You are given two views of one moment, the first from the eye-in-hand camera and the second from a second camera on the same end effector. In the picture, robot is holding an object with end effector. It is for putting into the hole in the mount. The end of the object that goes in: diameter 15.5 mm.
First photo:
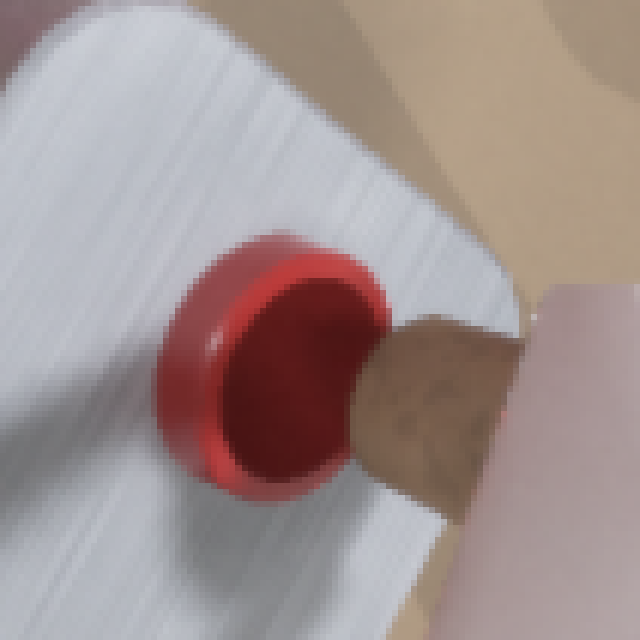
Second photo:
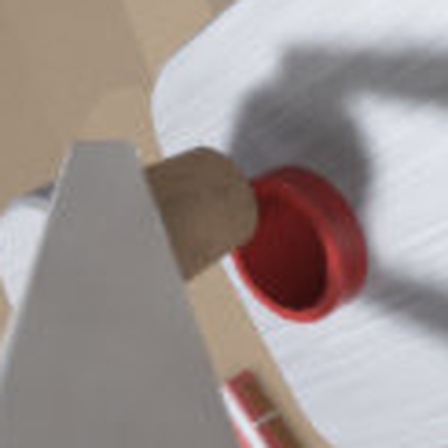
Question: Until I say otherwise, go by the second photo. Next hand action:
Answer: Swing the object's tail end 2° toward the top of the picture, pivoting on its tip. Move the object 9.9 mm toward the bottom of the picture and 3.7 mm toward the viewer. Then push it straight in.
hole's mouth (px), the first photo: (303, 380)
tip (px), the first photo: (417, 401)
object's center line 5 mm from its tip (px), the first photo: (462, 419)
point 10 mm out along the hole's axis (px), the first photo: (398, 421)
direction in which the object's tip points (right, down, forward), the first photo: [-0.75, -0.27, 0.60]
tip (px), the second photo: (215, 196)
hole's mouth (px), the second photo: (279, 252)
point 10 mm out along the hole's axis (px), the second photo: (224, 281)
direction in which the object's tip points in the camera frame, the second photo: [0.72, -0.36, 0.59]
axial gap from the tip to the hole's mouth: 2.2 mm
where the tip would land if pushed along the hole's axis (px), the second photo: (227, 191)
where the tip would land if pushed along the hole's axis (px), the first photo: (397, 392)
